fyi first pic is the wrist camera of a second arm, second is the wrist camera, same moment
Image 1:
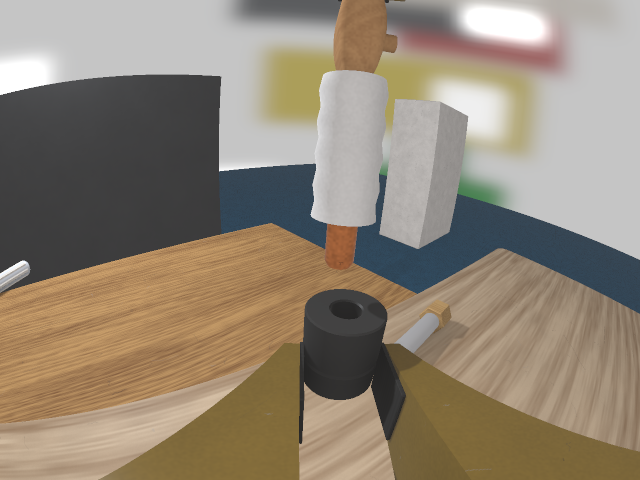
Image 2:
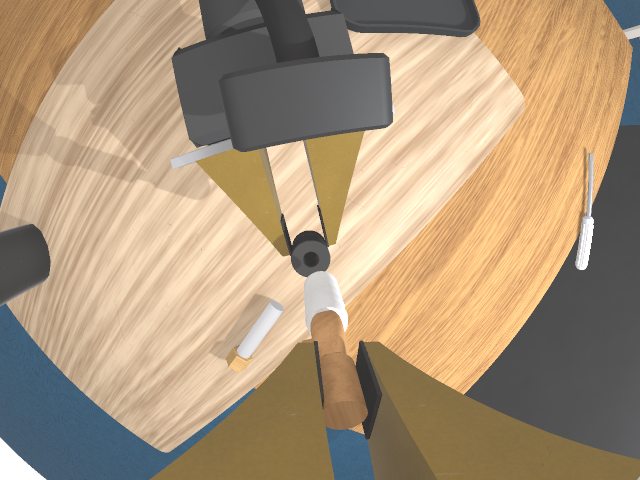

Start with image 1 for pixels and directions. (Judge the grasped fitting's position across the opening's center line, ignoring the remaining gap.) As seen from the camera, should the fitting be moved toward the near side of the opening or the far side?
near

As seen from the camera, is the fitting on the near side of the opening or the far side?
far
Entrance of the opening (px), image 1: (346,308)
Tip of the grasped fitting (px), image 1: (338,264)
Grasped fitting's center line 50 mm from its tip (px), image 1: (356,54)
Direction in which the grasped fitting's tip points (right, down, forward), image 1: [-0.07, 0.94, 0.34]
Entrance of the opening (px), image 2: (310,259)
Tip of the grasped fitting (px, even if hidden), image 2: (319,276)
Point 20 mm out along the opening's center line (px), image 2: (312,274)
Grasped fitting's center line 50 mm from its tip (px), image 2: (329,334)
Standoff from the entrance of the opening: 8.8 mm
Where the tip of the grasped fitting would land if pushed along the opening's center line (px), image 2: (317,270)
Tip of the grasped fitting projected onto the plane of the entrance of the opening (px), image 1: (335,294)
